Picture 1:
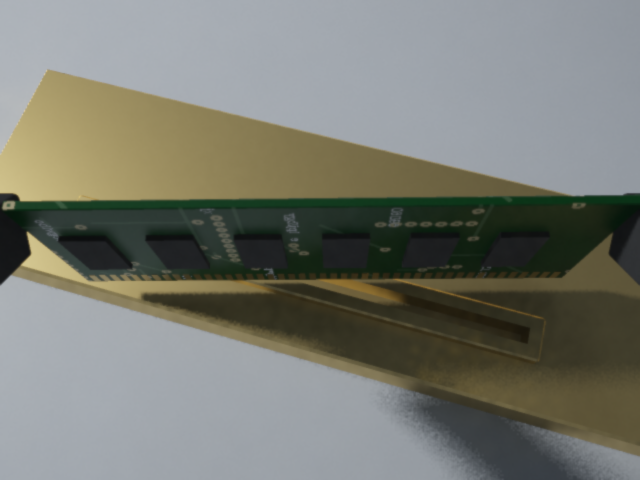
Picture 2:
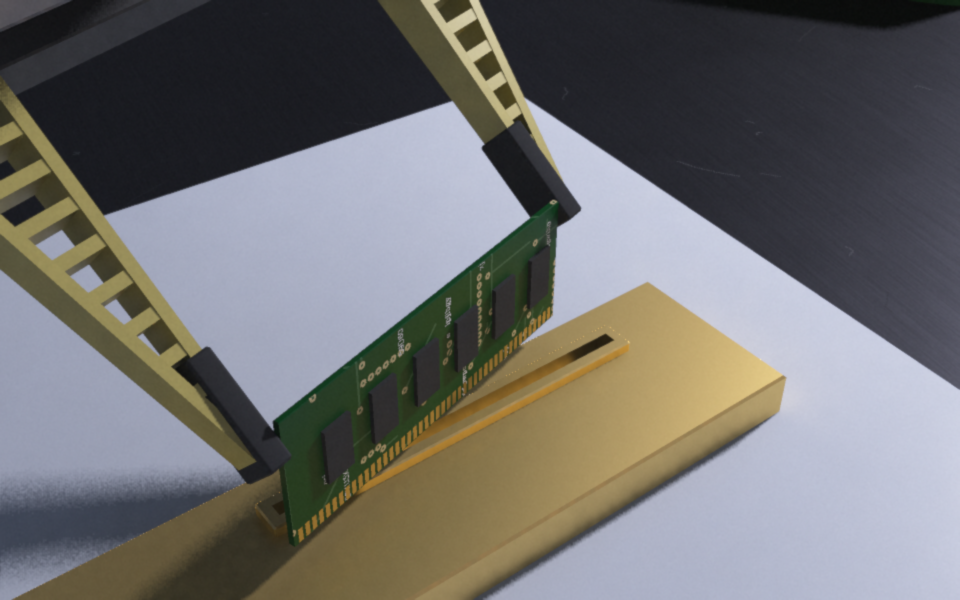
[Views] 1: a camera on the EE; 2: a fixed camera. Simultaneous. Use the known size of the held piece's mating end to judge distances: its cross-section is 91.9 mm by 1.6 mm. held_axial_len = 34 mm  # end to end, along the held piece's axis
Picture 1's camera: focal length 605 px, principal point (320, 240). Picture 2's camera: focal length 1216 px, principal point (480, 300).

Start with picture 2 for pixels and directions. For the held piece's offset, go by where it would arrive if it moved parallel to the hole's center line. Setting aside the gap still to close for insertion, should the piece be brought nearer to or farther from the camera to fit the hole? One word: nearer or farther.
farther
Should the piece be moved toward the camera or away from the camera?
away from the camera
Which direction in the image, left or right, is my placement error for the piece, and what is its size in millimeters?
Left, 4.8 mm
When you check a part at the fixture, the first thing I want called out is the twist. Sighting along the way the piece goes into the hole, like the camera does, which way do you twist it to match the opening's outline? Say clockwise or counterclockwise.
clockwise
